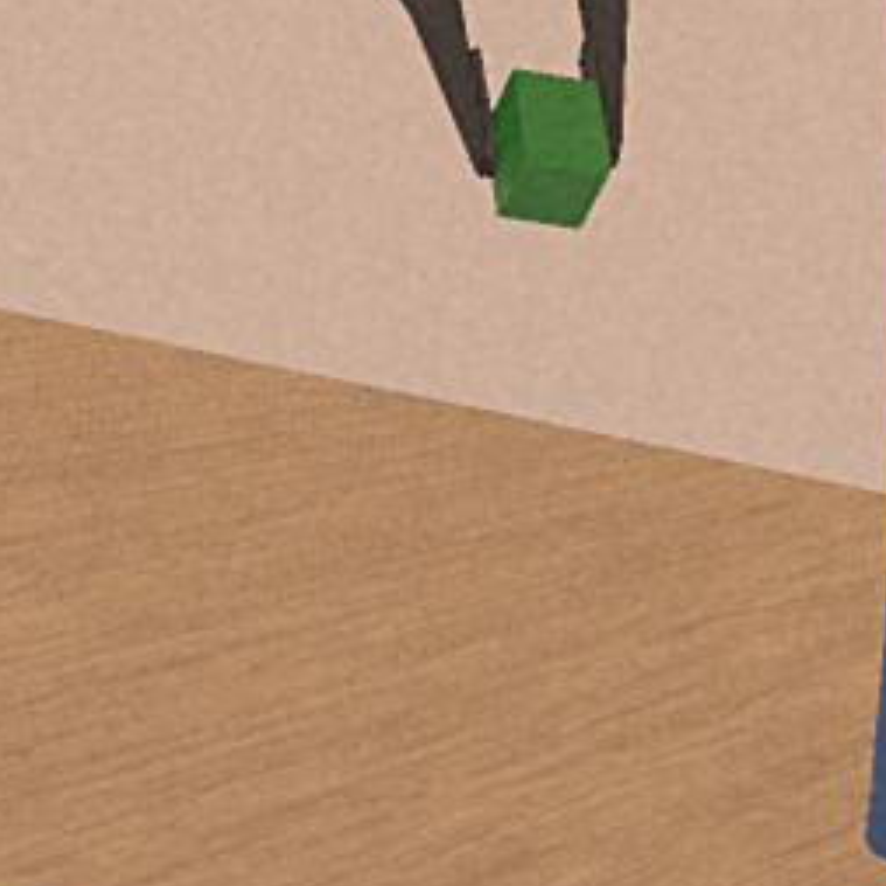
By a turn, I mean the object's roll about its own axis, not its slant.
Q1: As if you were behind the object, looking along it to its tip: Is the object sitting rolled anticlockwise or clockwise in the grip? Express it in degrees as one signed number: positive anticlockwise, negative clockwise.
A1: 16.0
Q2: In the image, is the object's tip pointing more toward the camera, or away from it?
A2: toward
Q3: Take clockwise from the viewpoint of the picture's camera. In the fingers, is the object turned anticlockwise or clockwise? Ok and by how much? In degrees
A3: 16.0° clockwise
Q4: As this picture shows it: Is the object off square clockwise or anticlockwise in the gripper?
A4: clockwise
